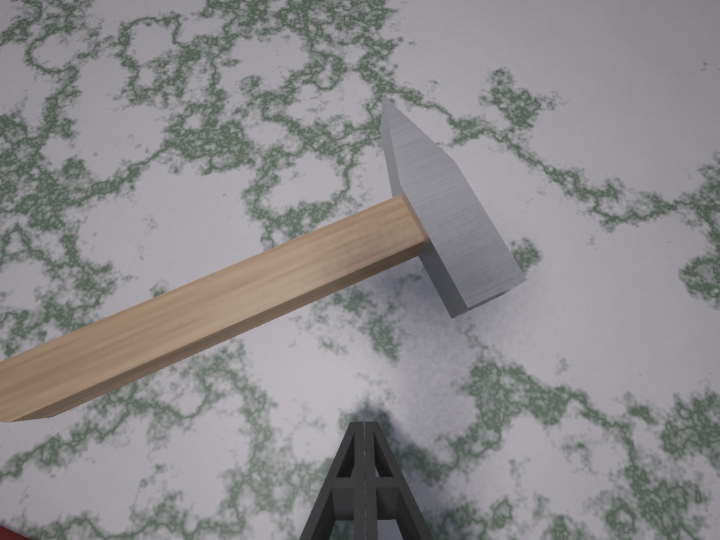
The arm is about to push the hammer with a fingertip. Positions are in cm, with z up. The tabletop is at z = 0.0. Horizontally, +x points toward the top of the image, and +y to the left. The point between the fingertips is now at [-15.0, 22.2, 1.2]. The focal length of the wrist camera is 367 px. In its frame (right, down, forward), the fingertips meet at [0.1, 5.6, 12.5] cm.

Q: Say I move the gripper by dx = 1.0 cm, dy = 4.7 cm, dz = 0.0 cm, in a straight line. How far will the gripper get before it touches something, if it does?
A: All the way

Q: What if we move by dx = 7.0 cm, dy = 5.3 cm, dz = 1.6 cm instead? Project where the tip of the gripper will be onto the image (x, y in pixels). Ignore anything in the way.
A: [212, 227]

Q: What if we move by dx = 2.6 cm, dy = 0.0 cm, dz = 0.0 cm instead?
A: [363, 356]
